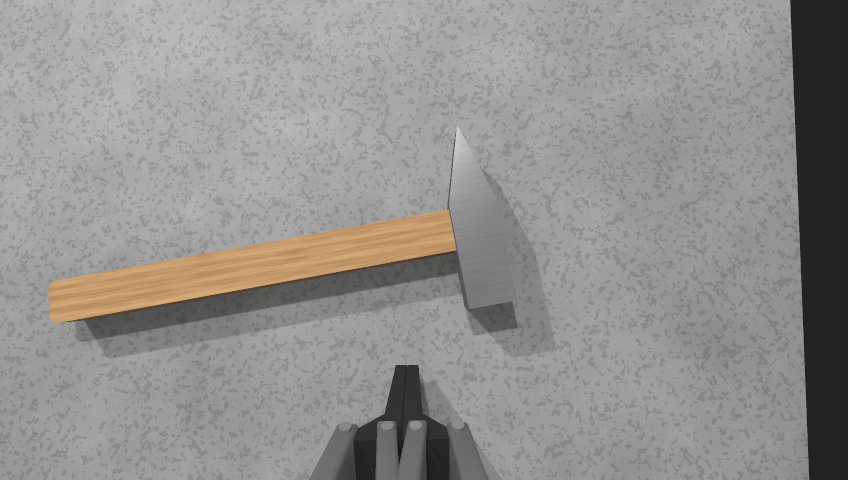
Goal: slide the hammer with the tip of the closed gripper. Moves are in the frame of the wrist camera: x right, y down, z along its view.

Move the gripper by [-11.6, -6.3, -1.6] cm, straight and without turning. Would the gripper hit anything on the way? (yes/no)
no
